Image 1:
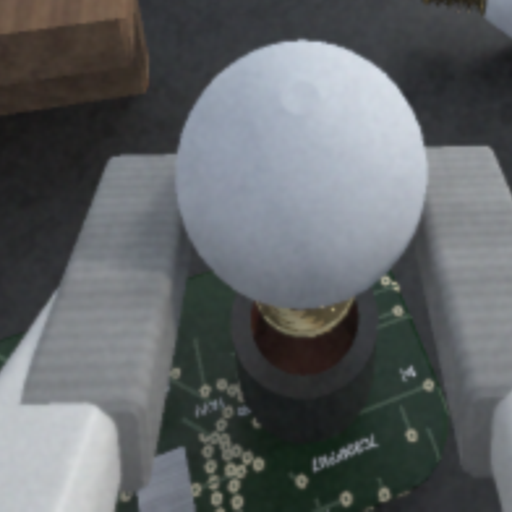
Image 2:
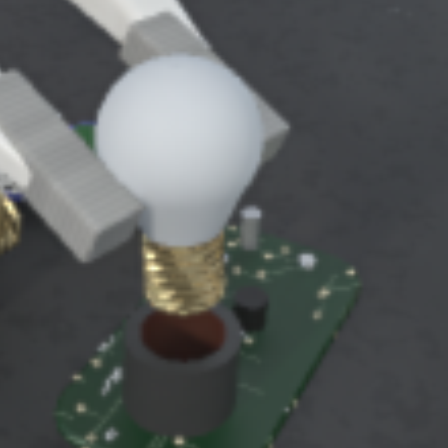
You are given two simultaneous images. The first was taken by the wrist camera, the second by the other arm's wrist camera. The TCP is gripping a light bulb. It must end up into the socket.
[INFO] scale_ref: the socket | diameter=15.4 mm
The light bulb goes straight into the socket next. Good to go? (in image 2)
Not yet. Swing the light bulb's back end 4 deg right and 3 deg to the near side, pivoting on its lower end. Then slide it straight in.
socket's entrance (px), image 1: (304, 315)
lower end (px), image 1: (303, 283)
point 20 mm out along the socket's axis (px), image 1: (302, 238)
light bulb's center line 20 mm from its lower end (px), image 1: (302, 212)
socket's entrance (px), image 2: (183, 332)
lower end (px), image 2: (185, 291)
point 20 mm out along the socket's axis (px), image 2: (188, 241)
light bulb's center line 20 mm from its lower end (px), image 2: (181, 192)
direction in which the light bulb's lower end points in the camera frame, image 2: [0.00, 0.91, 0.42]
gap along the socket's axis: 0.9 cm
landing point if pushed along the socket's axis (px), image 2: (183, 332)
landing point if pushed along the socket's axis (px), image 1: (304, 316)
